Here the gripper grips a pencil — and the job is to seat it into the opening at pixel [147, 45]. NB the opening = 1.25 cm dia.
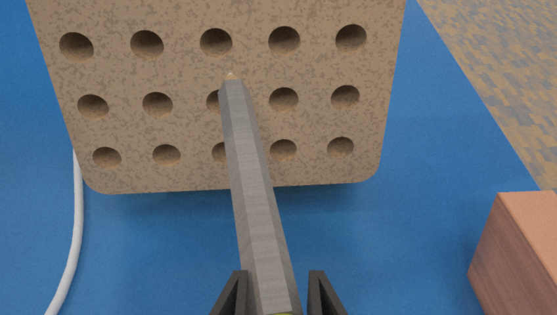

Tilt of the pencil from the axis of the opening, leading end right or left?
left

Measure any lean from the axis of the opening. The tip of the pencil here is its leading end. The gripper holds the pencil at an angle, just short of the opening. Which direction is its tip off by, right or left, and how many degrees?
Left, 5 degrees
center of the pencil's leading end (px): (230,73)
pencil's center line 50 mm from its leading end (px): (245,155)
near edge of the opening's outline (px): (148,30)
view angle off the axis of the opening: 26 degrees
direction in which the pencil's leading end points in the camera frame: [-0.17, -0.60, 0.78]
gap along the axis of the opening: 16 mm
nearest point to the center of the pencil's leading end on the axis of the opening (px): (140,64)
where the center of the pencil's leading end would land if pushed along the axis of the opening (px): (230,54)
